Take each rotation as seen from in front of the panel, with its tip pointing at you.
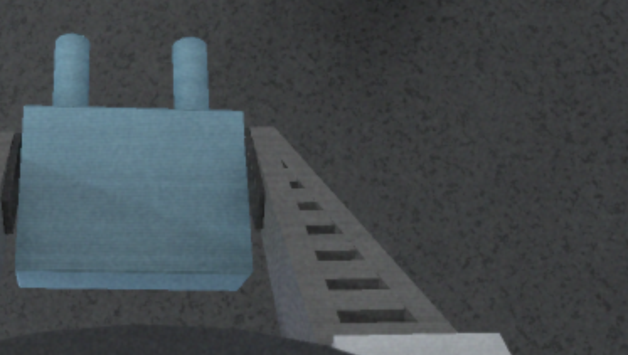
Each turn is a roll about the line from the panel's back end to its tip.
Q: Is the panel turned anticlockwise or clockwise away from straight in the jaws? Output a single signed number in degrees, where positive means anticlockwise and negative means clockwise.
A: 5
